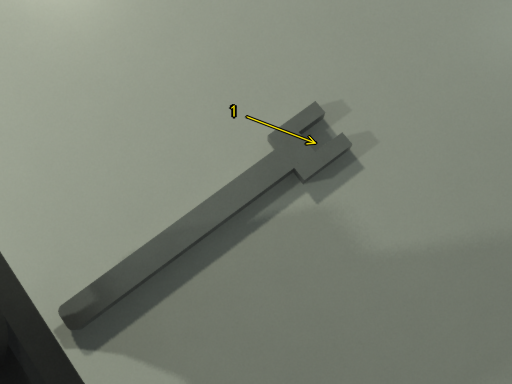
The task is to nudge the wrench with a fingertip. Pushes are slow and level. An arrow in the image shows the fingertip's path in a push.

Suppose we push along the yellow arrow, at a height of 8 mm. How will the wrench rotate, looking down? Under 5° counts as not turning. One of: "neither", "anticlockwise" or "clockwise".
clockwise
